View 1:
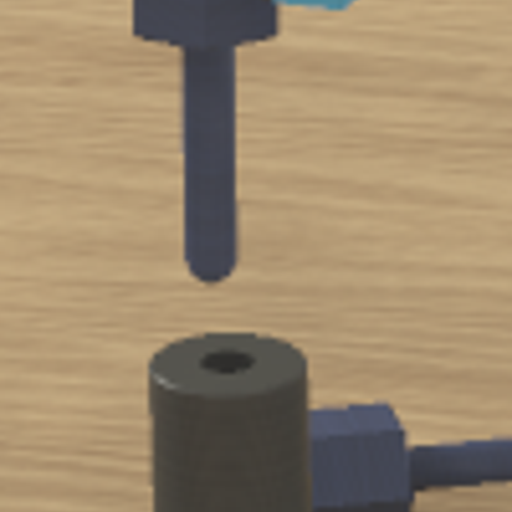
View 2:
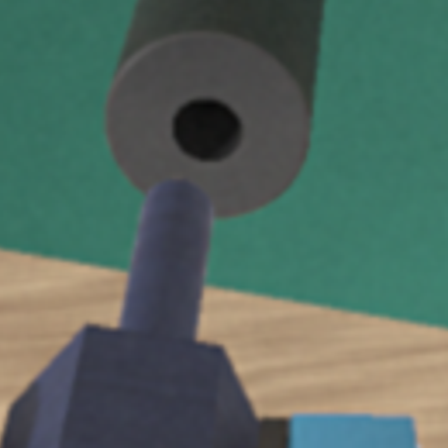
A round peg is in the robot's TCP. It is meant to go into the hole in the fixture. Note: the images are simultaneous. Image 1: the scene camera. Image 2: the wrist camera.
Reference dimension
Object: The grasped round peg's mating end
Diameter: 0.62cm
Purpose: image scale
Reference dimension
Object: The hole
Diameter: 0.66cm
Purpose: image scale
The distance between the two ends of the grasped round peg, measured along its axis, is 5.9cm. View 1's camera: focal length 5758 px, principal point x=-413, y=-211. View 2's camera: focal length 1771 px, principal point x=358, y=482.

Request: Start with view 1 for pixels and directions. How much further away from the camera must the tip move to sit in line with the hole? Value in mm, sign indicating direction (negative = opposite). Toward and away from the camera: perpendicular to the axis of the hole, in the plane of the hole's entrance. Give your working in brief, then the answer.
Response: View 1: tip at x=211, y=281, hole at x=227, y=362
View 2: tip at x=180, y=196, hole at x=207, y=130
Let g be the gap along the axis, d the offset away from view 1's camera, and s the offset to the right in view 1
s ≈ -1.6 mm
In view 1 it looks 9.6 mm out along the axis: 0.92 g + 0.39 d = 9.6
In view 2 it looks 6.1 mm out along the axis: 0.47 g - 0.72 d - 0.51 s = 6.1
Solving: g = 10.6 mm, d = -0.4 mm
=> 0.4

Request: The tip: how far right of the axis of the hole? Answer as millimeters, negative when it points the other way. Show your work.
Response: Tip at x=211, y=281, hole at x=227, y=362
Gap along the axis ≈ 10.6 mm
Pushed straight in, it lands at x=214, y=363
Its miss has a component of 13.5 px left
Scale that way ≈ 8.41 px/mm
Offset = 13.5 / 8.41 = 1.6 mm
=> -1.6

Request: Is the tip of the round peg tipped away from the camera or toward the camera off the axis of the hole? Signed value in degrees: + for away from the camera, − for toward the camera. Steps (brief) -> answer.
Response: If it were straight, the round peg would be seen about 68° from end-on
It's seen about 67° from end-on
Its tail end leans 68 - 67 = 1° toward the camera, so its tip points away from the camera
=> 1

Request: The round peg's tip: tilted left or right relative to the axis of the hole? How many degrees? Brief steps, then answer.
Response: Tip at x=211, y=281
30 mm back along its center line: x=207, y=45
If it were straight, that would be at x=203, y=44
The difference has a component of 3.9 px right
At about 8.56 px/mm, that's 3.9 / 8.56 = 0.5 mm
Its tail end leans asin(0.5 / 30) = 1° that way, so its tip points left
=> left, 1°
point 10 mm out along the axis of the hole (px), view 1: x=225, y=284
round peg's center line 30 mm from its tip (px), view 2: x=146, y=400
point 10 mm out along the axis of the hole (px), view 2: x=196, y=183
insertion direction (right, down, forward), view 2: [0.03, -0.62, 0.78]
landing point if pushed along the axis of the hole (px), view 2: x=193, y=139
